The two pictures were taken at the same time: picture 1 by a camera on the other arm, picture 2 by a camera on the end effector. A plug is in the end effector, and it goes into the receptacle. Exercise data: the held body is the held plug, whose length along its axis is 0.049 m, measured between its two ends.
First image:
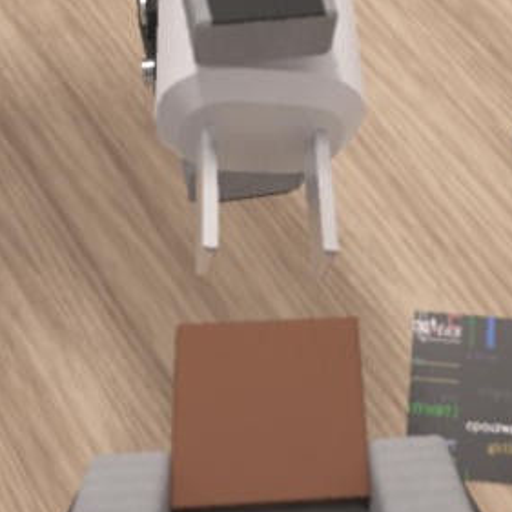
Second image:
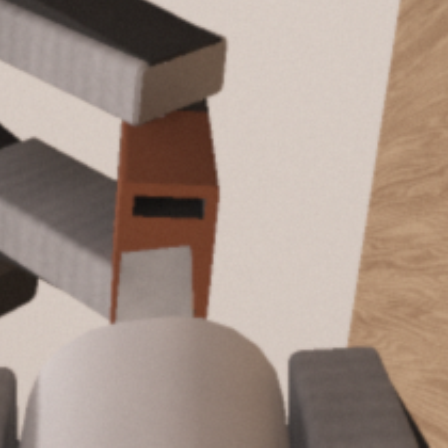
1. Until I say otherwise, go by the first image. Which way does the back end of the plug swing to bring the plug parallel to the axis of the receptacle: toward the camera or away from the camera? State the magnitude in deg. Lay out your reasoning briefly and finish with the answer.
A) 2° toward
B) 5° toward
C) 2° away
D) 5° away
Leading end at [266, 264]
20 mm back along its center line: [260, 109]
If it were straight, that would be at [263, 112]
The difference has a component of 3.6 px toward the camera
At about 4.99 px/mm, that's 3.6 / 4.99 = 0.7 mm
Its back end leans asin(0.7 / 20) = 2° that way, so its leading end points away from the camera
Answer: C
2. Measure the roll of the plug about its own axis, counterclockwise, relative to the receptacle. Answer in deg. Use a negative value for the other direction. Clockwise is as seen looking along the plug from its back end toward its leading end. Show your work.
Across its leading end, its midline runs from [199, 263] to [331, 266]
Matched to the receptacle, that would run from [199, 268] to [333, 261]
So it's rolled about 11° counterclockwise
Answer: +11
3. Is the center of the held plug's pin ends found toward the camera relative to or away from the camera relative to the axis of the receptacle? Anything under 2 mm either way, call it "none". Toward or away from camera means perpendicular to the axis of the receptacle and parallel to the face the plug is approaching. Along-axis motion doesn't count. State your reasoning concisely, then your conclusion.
The first image: leading end at [266, 264], receptacle at [268, 340]
The second image: leading end at [164, 314], receptacle at [164, 263]
Let g be the gap along the axis, d the offset away from the first image's camera, and s the offset to the right in the first image
s ≈ 0.0 mm
In the first image it looks 7.8 mm out along the axis: 0.92 g - 0.39 d = 7.8
In the second image it looks -0.2 mm across the axis (right is positive): 0.99 d - 0.11 s = -0.2
Solving: g = 8.4 mm, d = -0.2 mm
Answer: none
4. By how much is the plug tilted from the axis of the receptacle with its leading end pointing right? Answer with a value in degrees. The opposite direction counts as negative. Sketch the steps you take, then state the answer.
Leading end at [266, 264]
20 mm back along its center line: [260, 109]
If it were straight, that would be at [263, 112]
The difference has a component of 3.0 px left
At about 8.49 px/mm, that's 3.0 / 8.49 = 0.4 mm
Its back end leans asin(0.4 / 20) = 1° that way, so its leading end points right
Answer: +1
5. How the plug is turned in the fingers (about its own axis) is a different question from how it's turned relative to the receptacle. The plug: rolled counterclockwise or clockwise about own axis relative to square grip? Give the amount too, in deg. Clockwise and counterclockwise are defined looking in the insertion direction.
counterclockwise, 5°
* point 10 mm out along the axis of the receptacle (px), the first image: [266, 252]
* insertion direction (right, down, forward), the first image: [0.08, 0.79, -0.60]
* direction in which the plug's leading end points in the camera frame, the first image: [0.09, 0.81, -0.57]
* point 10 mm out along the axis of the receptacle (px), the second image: [166, 324]
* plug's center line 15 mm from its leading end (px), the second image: [161, 424]
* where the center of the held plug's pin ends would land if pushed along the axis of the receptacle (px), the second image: [162, 263]
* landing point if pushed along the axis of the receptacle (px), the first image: [268, 339]
